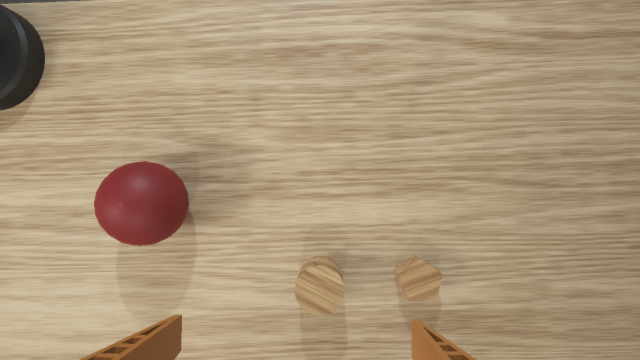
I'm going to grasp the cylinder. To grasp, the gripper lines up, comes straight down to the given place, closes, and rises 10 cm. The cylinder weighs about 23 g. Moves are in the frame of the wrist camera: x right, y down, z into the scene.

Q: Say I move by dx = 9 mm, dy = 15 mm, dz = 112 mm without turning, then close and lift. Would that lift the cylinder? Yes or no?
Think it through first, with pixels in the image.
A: Open fingertips: (254, 285) and (384, 288)
Their height above the table: 32 mm
Way in: clear.
The fingers overlap it by 4 mm from their tips.
Width at the pads: 36 mm
Once gripped, the pads press on it head-on.
Weight: about 23 g
Center of mass: (320, 283), 2 mm horizontally from the middle of where it's gripped
The pads can hold that.
Answer: Yes

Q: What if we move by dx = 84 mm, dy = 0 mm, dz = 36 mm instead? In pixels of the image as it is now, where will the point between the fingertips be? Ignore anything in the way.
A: (458, 304)
